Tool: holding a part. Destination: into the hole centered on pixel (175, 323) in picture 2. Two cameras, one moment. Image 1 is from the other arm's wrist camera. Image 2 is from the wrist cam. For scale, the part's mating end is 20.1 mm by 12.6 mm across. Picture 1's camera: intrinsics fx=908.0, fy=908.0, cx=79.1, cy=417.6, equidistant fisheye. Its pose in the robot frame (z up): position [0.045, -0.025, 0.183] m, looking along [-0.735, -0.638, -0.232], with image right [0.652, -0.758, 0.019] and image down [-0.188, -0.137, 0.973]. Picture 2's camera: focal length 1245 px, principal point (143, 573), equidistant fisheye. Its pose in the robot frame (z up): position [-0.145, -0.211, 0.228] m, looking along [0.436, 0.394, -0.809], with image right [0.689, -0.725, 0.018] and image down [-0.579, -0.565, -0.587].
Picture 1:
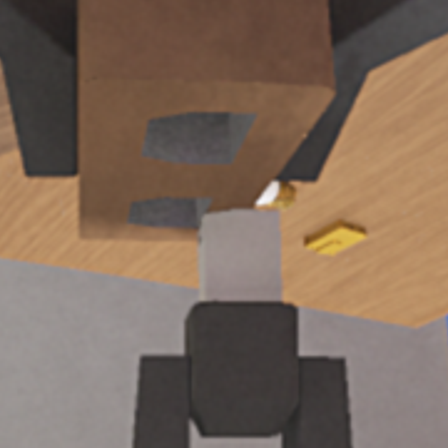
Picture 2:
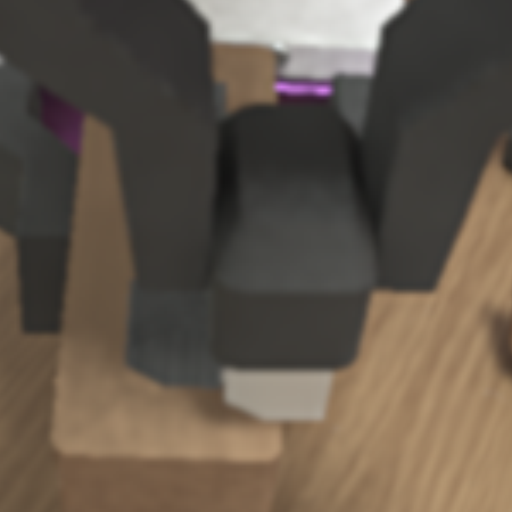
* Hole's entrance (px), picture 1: (167, 213)
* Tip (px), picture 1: (236, 223)
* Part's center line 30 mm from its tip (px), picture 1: (238, 391)
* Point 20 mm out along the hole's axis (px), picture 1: (168, 328)
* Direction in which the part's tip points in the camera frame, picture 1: [0.01, -1.00, 0.03]
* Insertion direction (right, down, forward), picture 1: [0.00, -1.00, 0.03]
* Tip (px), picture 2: (270, 357)
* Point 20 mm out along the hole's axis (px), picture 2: (176, 228)
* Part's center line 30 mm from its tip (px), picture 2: (288, 208)
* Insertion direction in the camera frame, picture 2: [0.01, 0.42, 0.91]
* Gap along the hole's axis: 0 mm
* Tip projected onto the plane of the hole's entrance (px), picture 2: (270, 358)
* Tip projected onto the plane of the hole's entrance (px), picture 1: (236, 222)
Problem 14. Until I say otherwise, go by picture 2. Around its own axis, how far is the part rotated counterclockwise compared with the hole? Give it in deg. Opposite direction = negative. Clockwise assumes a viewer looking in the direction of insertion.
3
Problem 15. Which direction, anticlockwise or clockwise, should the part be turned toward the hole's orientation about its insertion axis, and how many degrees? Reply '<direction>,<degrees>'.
clockwise,3
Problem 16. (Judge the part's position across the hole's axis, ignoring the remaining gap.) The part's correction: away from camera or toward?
Away from the camera.
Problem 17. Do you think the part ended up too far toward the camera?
Yes
